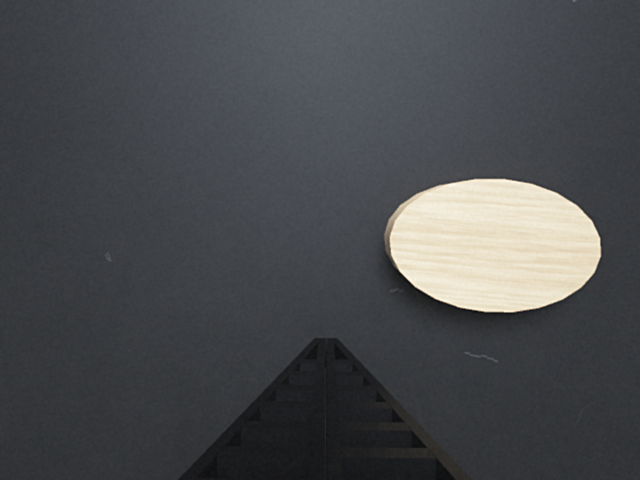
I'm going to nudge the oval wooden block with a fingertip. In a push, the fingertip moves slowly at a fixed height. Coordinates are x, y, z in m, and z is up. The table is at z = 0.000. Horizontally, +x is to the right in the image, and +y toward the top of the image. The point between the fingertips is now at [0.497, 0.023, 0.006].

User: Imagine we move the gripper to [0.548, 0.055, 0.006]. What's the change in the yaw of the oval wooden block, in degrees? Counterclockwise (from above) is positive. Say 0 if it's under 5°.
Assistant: 0
